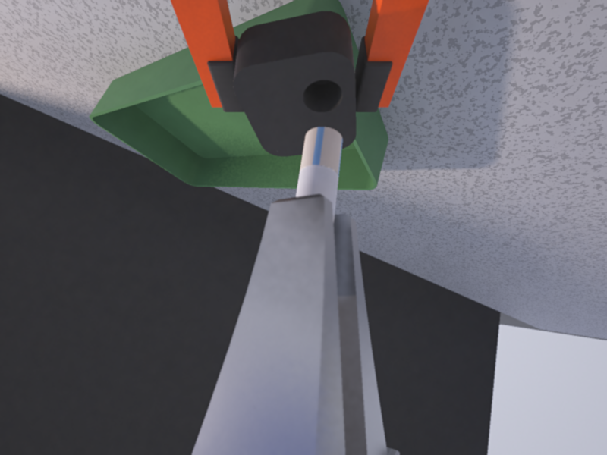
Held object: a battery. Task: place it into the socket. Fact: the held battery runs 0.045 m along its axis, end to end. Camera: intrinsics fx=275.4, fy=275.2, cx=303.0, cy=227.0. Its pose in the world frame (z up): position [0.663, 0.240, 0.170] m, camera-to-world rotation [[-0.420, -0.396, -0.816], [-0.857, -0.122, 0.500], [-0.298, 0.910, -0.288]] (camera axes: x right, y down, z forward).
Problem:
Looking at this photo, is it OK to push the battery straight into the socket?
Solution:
No. Tilt the battery's back end 8 deg right and 3 deg closer to the camera, pivoting on its tip. Shift the battery 2.6 mm closer to the camera. Then slide it straight in.
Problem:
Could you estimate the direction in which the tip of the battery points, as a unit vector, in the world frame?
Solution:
[0.06, 0.16, -0.99]
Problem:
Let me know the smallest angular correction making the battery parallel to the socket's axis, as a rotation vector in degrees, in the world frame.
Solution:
[9, 0, 0]
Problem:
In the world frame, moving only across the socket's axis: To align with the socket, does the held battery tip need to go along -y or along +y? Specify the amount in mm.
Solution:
1.0 mm -y
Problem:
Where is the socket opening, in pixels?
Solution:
(322, 97)
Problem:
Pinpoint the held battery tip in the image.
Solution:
(324, 138)
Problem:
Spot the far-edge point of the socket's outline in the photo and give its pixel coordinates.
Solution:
(323, 112)
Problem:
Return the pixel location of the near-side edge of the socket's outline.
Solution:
(322, 80)
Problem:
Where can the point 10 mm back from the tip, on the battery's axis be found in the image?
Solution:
(319, 169)
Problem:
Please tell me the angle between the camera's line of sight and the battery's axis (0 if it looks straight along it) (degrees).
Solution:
53
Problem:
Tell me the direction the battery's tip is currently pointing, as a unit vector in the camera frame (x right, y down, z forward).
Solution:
[0.14, -0.94, 0.32]
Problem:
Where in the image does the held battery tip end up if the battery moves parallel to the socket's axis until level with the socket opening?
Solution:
(322, 104)
